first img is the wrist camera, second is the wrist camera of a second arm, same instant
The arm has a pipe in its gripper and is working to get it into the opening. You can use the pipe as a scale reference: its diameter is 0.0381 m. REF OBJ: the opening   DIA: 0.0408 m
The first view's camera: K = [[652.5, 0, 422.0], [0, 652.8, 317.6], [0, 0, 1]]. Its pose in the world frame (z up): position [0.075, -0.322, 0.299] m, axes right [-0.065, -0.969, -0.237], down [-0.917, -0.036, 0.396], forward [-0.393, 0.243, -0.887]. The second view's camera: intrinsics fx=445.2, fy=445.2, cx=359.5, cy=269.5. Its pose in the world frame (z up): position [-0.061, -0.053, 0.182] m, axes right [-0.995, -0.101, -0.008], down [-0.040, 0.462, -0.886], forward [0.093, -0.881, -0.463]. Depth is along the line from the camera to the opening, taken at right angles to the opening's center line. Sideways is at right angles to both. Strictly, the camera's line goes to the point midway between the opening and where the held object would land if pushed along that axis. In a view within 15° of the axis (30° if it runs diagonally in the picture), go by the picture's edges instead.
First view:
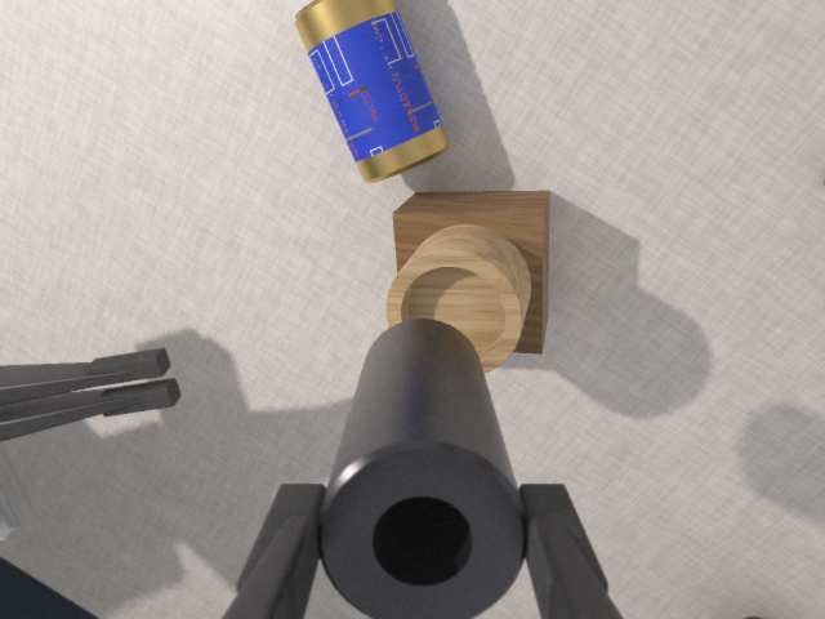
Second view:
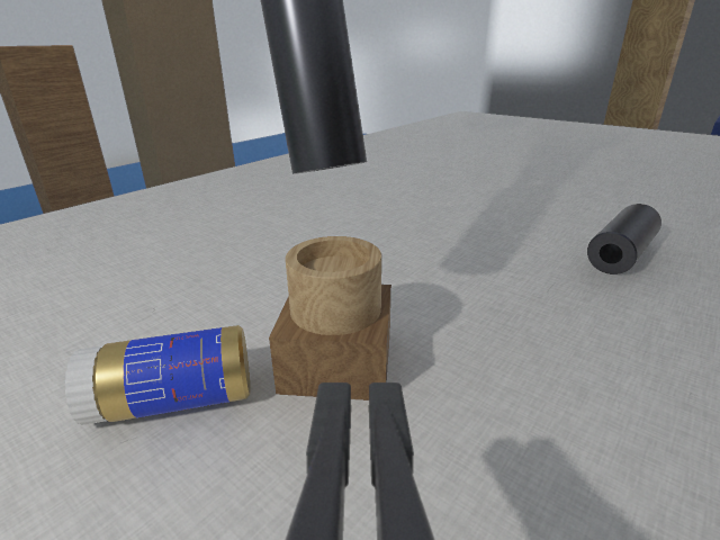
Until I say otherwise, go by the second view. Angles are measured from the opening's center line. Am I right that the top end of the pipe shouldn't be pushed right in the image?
No
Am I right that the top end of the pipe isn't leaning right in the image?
Yes
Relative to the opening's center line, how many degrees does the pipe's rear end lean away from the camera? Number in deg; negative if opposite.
16
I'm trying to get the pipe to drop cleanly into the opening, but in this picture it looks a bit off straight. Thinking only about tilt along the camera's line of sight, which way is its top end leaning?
Away from the camera
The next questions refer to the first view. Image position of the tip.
(422, 377)
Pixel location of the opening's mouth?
(452, 317)
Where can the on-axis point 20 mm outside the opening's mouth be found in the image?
(441, 339)
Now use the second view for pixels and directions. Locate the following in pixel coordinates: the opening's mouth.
(333, 254)
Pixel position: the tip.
(329, 168)
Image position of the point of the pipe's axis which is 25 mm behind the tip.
(321, 116)
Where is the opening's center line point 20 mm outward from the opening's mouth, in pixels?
(332, 221)
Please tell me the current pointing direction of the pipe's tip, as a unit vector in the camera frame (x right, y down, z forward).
[0.15, 0.97, 0.21]
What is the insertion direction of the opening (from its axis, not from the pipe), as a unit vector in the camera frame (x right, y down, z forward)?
[0.01, 0.89, 0.46]
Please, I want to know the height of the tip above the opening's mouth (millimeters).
48.4
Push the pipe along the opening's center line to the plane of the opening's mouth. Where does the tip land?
(333, 254)
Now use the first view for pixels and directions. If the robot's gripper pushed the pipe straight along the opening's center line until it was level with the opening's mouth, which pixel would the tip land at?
(452, 316)
